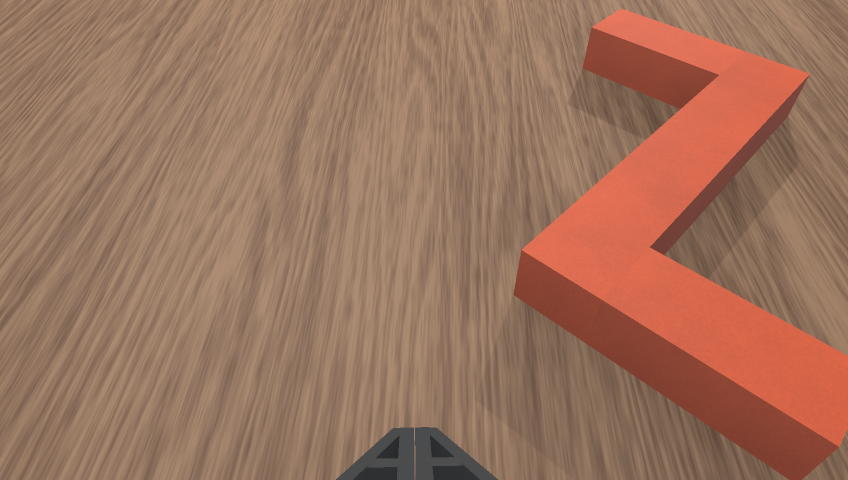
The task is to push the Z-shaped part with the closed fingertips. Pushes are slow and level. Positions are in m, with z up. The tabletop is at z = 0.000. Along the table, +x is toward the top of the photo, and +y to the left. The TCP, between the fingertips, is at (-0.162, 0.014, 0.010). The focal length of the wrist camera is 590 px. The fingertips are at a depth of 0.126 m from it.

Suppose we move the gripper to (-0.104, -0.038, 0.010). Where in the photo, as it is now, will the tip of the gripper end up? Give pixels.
(603, 246)

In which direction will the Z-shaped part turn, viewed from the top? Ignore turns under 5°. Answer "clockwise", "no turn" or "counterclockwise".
no turn
